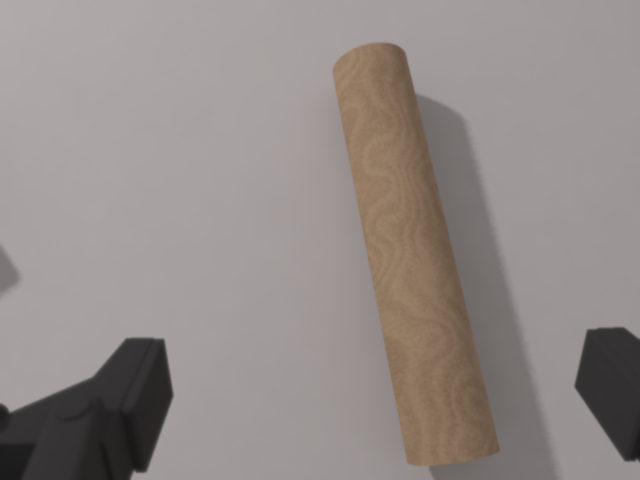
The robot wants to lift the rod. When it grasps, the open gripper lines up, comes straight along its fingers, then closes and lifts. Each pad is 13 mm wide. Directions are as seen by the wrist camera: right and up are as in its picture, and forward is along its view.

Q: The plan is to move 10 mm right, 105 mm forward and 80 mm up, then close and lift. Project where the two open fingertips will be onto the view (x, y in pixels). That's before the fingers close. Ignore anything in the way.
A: [273, 89] and [470, 85]

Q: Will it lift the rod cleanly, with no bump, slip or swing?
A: No.
